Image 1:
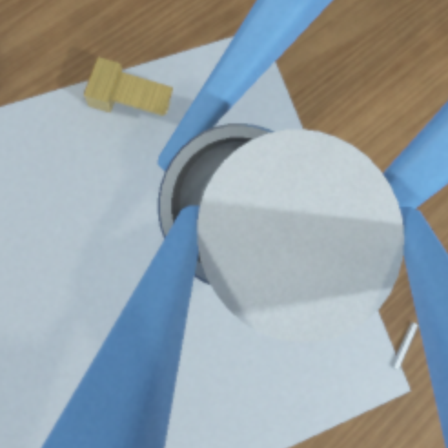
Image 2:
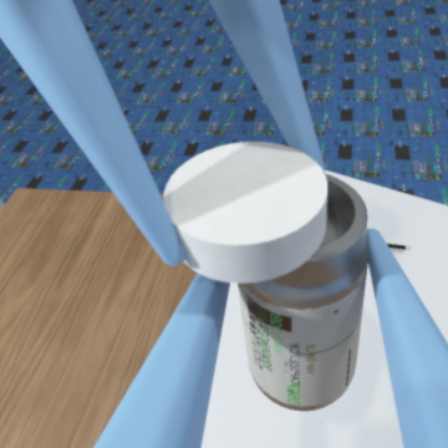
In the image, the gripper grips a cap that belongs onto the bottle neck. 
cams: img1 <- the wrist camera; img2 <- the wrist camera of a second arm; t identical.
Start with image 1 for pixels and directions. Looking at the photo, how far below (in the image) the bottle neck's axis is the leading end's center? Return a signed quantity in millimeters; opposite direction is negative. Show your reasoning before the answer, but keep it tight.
Leading end at (298, 229), bottle neck at (237, 204)
Gap along the axis ≈ 0.3 mm
Pushed straight on, it lands at (298, 229)
Its miss has a component of 25.0 px toward the bottom of the picture
Scale that way ≈ 3.94 px/mm
Offset = 25.0 / 3.94 = 6.3 mm
Answer: 6.3

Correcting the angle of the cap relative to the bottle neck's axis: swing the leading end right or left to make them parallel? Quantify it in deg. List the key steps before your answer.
Leading end at (298, 229)
10 mm back along its center line: (298, 230)
If it were straight, that would be at (298, 230)
The difference has a component of 0.2 px left
At about 4.16 px/mm, that's 0.2 / 4.16 = 0.0 mm
Its rear end leans asin(0.0 / 10) = 0° that way
Answer: 0 degrees

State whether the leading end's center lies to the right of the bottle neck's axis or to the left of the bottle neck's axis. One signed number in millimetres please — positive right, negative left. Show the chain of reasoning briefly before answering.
Leading end at (298, 229), bottle neck at (237, 204)
Gap along the axis ≈ 0.3 mm
Pushed straight on, it lands at (298, 229)
Its miss has a component of 60.9 px right
Scale that way ≈ 3.82 px/mm
Offset = 60.9 / 3.82 = 15.9 mm
Answer: 15.9
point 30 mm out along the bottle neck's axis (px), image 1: (223, 203)
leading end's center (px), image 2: (249, 220)
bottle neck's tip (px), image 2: (299, 207)
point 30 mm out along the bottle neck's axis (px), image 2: (298, 128)
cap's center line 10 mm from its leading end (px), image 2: (247, 196)
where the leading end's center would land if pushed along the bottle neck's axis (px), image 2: (249, 221)

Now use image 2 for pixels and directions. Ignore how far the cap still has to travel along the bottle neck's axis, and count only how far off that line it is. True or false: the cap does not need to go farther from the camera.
False

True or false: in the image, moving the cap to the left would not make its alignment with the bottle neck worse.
False
